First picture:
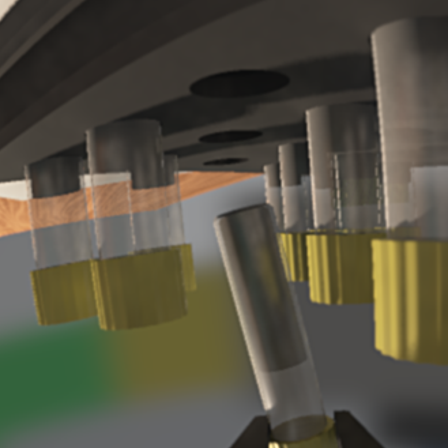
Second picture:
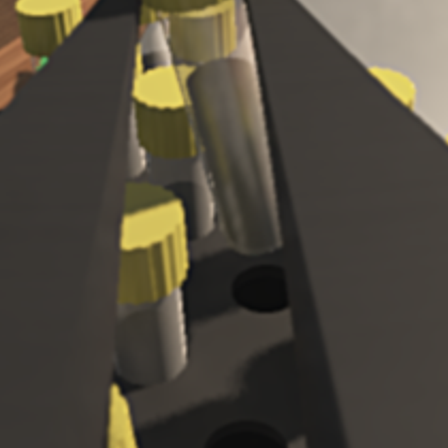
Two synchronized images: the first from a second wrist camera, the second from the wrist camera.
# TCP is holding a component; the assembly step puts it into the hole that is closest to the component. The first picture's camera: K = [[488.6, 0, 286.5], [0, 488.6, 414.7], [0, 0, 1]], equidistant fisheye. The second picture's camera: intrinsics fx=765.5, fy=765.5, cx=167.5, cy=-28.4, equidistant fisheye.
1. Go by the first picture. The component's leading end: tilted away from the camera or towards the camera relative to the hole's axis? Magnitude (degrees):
3° away
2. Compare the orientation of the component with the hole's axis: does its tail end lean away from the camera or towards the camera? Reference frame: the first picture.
Towards
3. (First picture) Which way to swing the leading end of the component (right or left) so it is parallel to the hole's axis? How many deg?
10° right
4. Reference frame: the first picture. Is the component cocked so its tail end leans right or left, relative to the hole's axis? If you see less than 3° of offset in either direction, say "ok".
Right
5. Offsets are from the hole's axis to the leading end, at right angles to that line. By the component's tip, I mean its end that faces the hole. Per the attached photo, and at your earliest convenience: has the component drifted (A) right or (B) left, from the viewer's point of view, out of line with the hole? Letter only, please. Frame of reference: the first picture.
A
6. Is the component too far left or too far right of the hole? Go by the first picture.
right
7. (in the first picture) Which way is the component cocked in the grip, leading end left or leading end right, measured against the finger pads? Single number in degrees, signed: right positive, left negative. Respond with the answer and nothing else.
-10
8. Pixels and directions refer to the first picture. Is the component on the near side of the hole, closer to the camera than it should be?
Yes
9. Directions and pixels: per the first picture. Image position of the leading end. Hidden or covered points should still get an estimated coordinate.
(242, 210)
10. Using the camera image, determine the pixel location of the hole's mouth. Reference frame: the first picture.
(230, 136)
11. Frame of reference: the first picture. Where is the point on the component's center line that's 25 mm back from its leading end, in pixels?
(268, 307)
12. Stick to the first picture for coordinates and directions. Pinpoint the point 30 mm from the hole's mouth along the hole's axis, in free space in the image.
(240, 254)
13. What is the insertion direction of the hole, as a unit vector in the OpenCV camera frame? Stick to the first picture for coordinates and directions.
[-0.07, -0.92, -0.38]
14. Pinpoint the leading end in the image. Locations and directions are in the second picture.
(259, 232)
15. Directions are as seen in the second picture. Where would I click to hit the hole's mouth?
(266, 288)
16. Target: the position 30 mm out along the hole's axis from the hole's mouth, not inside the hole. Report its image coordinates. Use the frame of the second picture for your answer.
(266, 185)
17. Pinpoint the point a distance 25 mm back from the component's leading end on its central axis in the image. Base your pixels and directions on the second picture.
(235, 140)
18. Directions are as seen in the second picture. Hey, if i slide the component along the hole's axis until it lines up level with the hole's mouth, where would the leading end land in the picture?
(259, 294)
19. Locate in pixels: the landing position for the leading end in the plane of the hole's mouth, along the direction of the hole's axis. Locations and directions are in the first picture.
(235, 134)
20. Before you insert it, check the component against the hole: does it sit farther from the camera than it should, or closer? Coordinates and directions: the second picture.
Closer
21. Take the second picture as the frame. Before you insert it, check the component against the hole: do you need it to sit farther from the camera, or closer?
Farther
